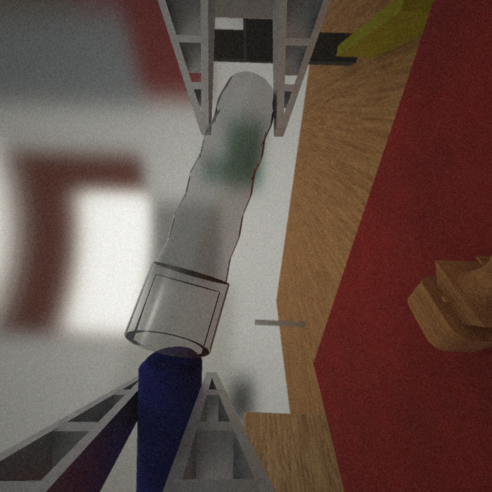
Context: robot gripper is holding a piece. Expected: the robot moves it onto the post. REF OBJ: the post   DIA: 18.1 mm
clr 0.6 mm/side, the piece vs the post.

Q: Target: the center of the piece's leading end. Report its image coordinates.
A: (169, 342)
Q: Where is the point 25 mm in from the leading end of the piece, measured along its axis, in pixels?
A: (197, 257)
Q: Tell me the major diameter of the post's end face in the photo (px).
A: 50 px
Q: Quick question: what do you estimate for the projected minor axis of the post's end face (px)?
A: 22 px
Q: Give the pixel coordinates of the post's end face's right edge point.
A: (195, 353)
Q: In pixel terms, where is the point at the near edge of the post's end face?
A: (171, 368)
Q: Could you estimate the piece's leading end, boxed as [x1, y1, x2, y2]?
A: [123, 330, 210, 358]
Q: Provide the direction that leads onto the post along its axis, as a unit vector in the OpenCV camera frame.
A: [-0.01, 1.00, -0.02]
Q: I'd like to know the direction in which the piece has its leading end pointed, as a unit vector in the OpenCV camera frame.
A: [-0.26, 0.93, -0.25]
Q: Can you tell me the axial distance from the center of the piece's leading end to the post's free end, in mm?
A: 6.7 mm
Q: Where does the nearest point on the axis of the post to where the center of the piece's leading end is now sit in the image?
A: (172, 334)
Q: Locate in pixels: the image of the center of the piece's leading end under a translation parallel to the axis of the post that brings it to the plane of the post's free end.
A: (168, 367)
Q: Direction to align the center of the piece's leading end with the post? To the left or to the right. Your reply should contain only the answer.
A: Right
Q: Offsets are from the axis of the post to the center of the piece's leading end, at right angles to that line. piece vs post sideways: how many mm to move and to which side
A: 0.8 mm, right
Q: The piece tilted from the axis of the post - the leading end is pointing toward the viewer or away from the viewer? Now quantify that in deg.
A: Toward, 8.7 degrees
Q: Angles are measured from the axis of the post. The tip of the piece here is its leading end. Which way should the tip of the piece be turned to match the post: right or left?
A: Right
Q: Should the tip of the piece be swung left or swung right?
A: It should be swung right.
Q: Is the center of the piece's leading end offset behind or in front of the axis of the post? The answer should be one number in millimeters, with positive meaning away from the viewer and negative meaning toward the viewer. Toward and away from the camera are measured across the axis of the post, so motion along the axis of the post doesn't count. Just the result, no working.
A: -5.8
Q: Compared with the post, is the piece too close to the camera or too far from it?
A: Too close
